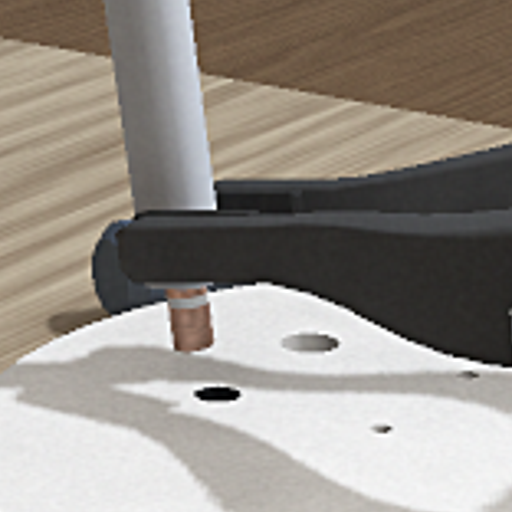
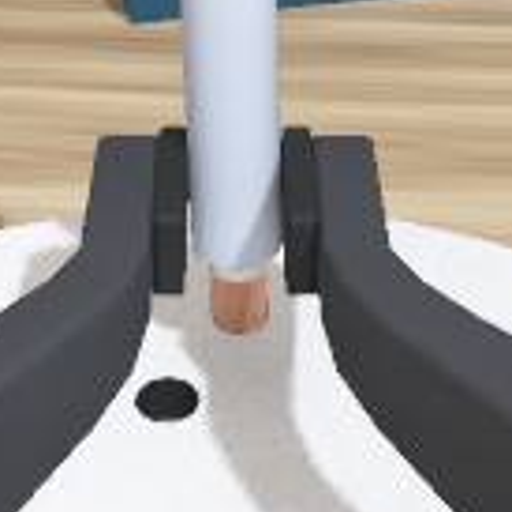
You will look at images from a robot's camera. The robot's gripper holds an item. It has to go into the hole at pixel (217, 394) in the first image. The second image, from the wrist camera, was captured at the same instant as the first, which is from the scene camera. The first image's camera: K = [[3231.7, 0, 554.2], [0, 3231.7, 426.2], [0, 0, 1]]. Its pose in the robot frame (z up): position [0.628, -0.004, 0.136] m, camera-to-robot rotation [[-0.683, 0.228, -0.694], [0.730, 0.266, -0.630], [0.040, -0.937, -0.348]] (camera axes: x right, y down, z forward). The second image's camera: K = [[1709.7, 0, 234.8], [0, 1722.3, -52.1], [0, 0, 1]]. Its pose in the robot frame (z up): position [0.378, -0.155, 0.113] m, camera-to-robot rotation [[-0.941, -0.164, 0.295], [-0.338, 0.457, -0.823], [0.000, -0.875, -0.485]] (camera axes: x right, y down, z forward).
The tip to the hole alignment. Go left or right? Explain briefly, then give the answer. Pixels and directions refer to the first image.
Tip at (194, 345), hole at (217, 394)
Gap along the axis ≈ 2.7 mm
Pushed straight in, it lands at (194, 369)
Its miss has a component of 23.5 px left
Scale that way ≈ 9.48 px/mm
Offset = 23.5 / 9.48 = 2.5 mm
So: right
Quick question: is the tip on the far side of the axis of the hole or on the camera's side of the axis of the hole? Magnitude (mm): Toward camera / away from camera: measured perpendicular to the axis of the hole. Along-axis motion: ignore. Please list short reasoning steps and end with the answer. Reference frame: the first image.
The first image: tip at (194, 345), hole at (217, 394)
The second image: tip at (240, 319), hole at (167, 399)
Let g be the gap along the axis, d the offset away from the first image's camera, and s the offset to the right in the first image
s ≈ -2.5 mm
In the first image it looks 5.2 mm out along the axis: 0.94 g + 0.34 d = 5.2
In the second image it looks 5.9 mm across the axis (right is positive): 0.9 d + 0.44 s = 5.9
Solving: g = 2.7 mm, d = 7.8 mm
So: far side, 7.8 mm
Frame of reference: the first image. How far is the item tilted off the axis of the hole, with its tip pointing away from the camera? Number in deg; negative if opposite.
-2
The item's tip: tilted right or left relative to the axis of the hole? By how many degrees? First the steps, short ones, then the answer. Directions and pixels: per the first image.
Tip at (194, 345)
30 mm back along its center line: (156, 71)
If it were straight, that would be at (194, 72)
The difference has a component of 38.6 px left
At about 9.7 px/mm, that's 38.6 / 9.7 = 4.0 mm
Its upper end leans asin(4.0 / 30) = 8° that way, so its tip points right
So: right, 8 degrees
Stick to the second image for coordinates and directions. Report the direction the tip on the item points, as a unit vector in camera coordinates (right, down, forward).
[0.03, 0.93, 0.36]
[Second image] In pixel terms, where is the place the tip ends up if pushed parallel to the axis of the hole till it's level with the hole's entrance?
(240, 345)
